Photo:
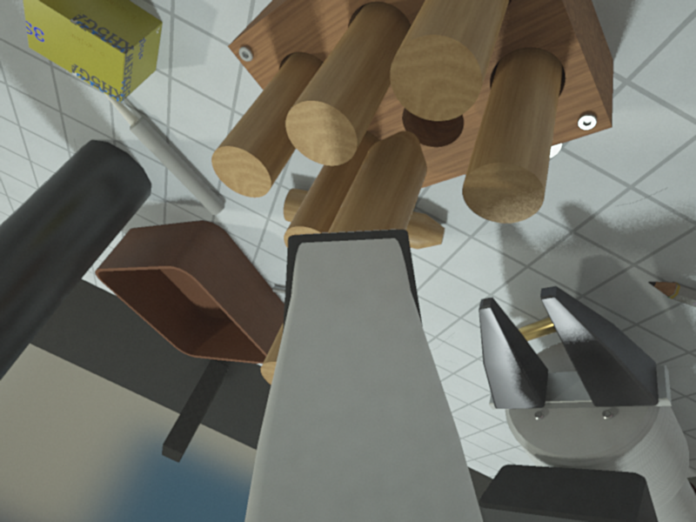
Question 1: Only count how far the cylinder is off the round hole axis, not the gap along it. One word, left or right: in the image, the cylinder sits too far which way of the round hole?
left
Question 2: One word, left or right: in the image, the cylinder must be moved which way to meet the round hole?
right
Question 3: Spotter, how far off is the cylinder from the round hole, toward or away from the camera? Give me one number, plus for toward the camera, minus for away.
+2.3 mm
